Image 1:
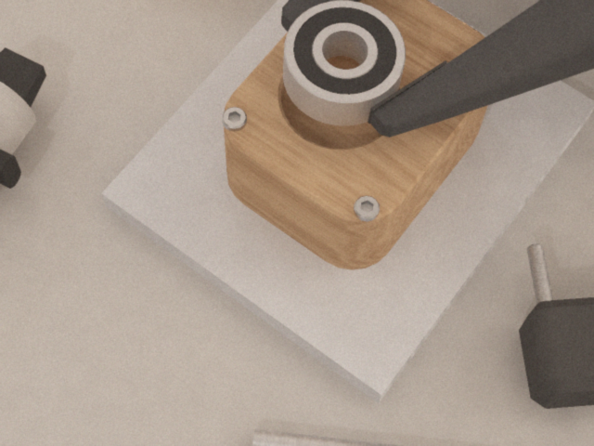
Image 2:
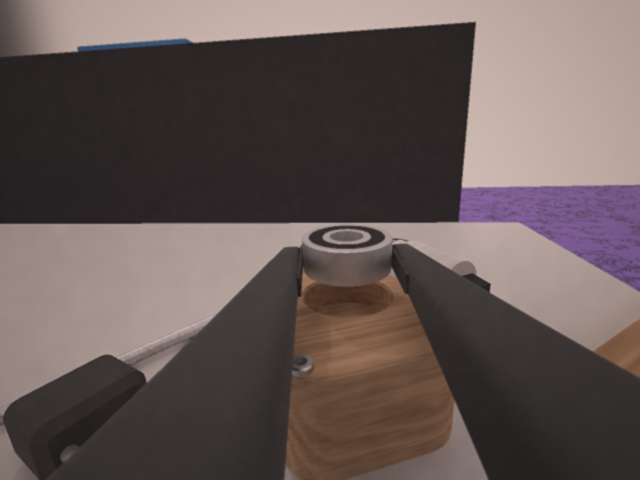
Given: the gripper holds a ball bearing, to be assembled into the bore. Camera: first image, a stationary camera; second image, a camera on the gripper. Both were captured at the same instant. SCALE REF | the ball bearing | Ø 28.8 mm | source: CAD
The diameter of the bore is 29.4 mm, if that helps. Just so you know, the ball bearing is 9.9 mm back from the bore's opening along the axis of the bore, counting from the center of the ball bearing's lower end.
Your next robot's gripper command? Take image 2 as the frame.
It's lined up and straight, so guide it straight in.
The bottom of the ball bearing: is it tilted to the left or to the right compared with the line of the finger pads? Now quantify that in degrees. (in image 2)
1 deg right
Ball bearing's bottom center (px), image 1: [341, 74]
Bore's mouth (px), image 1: [339, 95]
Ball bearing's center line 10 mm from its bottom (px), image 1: [344, 51]
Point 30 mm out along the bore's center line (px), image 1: [346, 28]
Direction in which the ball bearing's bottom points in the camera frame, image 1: [-0.04, 0.42, 0.91]
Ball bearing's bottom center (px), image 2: [346, 267]
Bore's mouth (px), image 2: [347, 294]
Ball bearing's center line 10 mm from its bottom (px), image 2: [346, 238]
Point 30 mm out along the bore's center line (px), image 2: [346, 207]
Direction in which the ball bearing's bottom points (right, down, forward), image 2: [0.03, 0.95, 0.32]
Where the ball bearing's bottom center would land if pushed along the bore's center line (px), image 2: [347, 294]
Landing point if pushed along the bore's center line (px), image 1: [339, 95]
